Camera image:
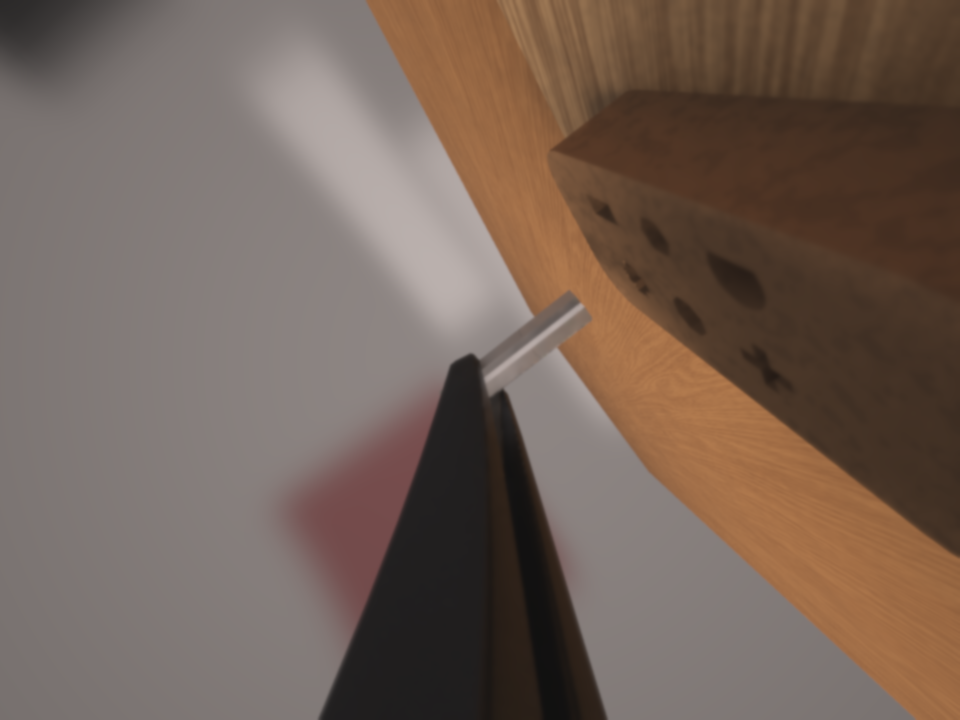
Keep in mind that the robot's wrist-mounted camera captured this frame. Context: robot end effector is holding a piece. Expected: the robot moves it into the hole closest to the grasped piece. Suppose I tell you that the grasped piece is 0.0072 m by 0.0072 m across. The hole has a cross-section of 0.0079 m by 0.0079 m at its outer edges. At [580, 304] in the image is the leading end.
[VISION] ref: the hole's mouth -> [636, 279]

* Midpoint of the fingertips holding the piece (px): [479, 376]
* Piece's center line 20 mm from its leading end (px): [503, 364]
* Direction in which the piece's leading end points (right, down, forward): [0.78, -0.61, -0.14]
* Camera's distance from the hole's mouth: 9.9 cm
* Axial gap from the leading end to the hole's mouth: 11 mm
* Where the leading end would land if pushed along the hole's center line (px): [625, 272]
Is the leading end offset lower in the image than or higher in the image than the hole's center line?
Higher
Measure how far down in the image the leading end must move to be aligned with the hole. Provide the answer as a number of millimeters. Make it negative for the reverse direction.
2
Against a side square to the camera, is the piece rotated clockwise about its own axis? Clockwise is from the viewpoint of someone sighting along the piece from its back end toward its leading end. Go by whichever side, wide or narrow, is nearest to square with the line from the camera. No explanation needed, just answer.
Yes
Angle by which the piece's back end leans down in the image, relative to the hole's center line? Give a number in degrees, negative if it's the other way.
2.0
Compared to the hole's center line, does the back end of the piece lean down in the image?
Yes
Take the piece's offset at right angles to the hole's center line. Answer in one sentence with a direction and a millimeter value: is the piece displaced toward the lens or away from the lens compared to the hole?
It is displaced 3 mm away from the lens.
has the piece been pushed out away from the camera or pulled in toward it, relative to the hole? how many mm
pushed out away from the camera, 3 mm
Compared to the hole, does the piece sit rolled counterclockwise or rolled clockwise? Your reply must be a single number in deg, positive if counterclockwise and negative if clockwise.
-0.7
